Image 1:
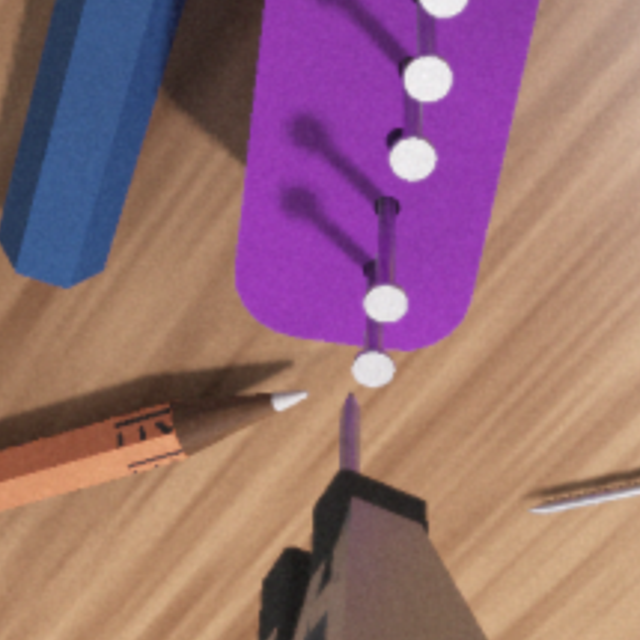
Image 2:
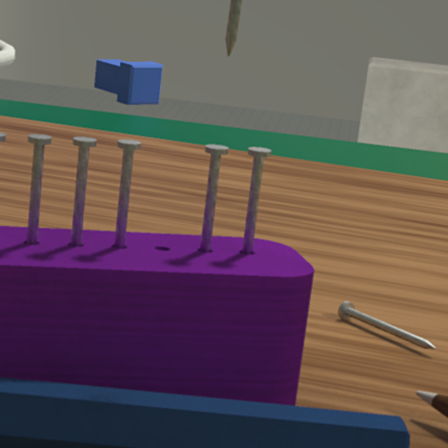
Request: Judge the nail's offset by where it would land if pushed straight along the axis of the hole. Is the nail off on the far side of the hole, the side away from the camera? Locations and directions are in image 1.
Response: Yes
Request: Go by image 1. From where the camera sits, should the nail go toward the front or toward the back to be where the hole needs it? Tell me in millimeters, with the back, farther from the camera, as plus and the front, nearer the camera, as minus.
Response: -7 mm
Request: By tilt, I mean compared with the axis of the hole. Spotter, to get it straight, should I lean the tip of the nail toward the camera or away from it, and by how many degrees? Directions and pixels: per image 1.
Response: Away from the camera, 2°
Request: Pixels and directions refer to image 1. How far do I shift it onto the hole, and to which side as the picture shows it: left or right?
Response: 4 mm to the right
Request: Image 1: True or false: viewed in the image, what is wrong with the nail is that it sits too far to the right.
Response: False
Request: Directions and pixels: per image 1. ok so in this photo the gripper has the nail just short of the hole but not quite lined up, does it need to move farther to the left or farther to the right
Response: farther to the right
